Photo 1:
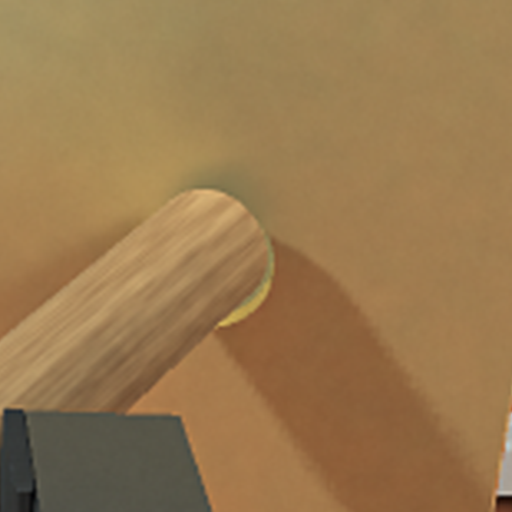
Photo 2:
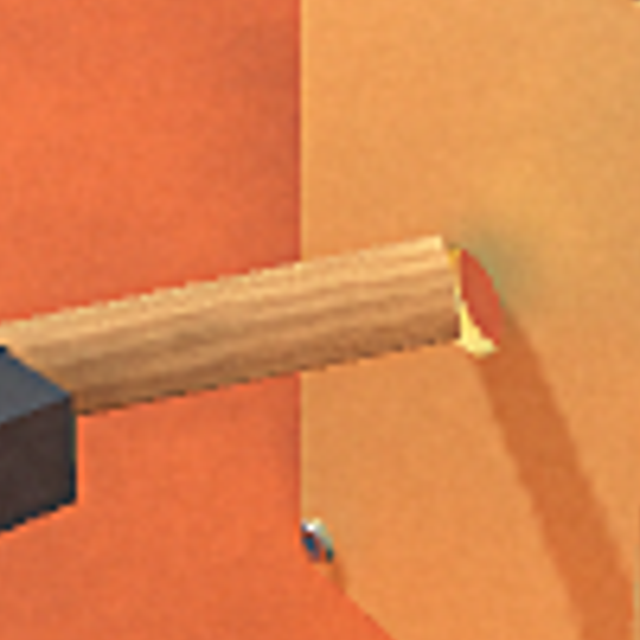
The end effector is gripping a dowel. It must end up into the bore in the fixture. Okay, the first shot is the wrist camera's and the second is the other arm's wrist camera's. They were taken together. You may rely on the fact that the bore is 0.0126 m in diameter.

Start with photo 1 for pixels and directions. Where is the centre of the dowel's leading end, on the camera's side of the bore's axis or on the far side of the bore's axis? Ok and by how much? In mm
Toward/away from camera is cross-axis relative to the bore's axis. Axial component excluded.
Camera's side, 2.7 mm
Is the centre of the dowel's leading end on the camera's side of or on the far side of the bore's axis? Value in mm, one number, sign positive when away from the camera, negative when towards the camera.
-2.7
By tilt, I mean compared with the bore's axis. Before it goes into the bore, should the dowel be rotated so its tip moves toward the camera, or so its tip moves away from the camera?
It should be rotated so its tip moves away from the camera.
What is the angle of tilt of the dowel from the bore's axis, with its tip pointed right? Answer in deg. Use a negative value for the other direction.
24.6
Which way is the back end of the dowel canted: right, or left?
It's canted left.
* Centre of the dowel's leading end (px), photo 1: (210, 247)
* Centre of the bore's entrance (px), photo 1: (209, 265)
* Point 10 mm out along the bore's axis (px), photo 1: (208, 299)
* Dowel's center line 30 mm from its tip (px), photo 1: (64, 376)
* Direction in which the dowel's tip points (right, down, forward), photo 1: [0.51, -0.42, 0.75]
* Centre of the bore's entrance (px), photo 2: (467, 301)
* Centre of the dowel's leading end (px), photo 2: (447, 286)
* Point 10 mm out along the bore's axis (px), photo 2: (393, 327)
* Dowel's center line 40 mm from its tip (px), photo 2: (92, 360)
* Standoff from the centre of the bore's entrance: 2.7 mm
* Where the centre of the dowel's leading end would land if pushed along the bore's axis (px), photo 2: (467, 280)
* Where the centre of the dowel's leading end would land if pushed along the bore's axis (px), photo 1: (210, 239)
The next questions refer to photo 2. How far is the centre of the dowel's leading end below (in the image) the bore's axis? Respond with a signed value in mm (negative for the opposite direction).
-2.2
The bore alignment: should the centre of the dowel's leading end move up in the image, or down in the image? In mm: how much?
Down, 2.2 mm
